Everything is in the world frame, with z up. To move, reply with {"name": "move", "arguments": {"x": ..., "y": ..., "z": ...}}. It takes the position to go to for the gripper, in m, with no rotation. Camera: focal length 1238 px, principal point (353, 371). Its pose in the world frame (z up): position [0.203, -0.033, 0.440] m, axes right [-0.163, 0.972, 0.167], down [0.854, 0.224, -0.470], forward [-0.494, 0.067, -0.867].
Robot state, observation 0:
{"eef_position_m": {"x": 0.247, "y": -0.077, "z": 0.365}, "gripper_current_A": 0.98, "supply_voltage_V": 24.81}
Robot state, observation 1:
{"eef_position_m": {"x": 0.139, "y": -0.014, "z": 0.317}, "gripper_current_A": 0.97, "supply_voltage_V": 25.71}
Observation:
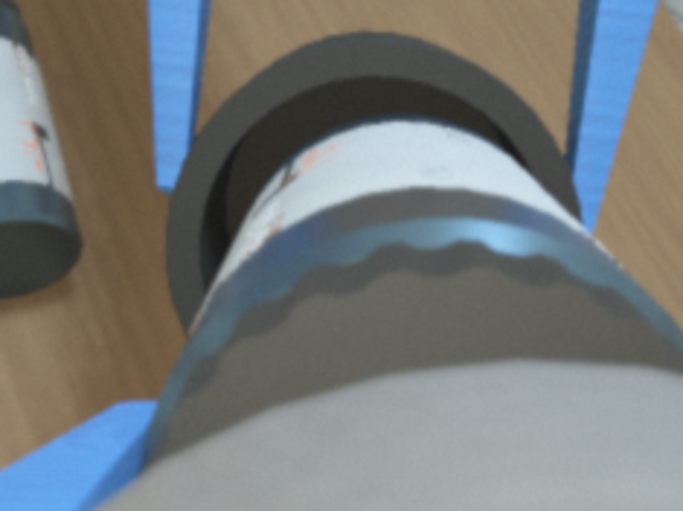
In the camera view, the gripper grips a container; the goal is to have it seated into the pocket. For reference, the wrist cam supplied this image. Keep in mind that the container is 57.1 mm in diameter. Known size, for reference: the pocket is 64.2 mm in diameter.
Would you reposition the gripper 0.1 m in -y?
{"name": "move", "arguments": {"x": 0.139, "y": -0.114, "z": 0.317}}
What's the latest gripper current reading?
0.97 A
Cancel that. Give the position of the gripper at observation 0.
{"x": 0.247, "y": -0.077, "z": 0.365}
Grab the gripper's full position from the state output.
{"x": 0.139, "y": -0.014, "z": 0.317}
